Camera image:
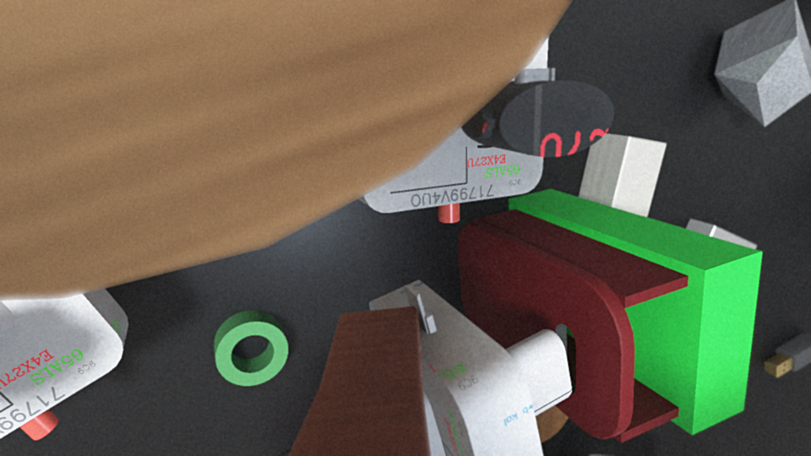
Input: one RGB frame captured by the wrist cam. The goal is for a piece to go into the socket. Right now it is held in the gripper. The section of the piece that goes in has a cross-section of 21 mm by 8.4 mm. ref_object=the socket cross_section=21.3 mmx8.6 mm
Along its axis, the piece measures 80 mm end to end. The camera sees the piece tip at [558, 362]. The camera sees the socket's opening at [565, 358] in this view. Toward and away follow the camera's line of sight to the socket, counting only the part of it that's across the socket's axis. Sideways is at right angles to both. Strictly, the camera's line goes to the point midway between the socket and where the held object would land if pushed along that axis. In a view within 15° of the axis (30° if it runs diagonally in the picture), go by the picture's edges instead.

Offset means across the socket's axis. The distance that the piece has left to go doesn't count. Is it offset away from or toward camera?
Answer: Toward

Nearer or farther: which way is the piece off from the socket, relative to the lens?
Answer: Nearer

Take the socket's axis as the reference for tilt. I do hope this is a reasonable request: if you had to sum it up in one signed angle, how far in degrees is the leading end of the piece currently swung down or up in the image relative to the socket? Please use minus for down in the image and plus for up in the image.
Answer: +7°

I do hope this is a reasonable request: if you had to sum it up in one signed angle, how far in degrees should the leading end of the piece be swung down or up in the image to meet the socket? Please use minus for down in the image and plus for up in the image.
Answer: -7°

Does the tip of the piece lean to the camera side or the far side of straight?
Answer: It leans to the camera side, by 5°.

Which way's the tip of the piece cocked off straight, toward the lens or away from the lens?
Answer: Toward
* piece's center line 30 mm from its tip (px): [461, 415]
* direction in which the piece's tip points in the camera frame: [0.88, -0.36, 0.29]
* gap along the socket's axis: 6.3 mm
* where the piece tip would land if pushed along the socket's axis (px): [577, 354]
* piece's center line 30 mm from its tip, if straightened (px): [457, 399]
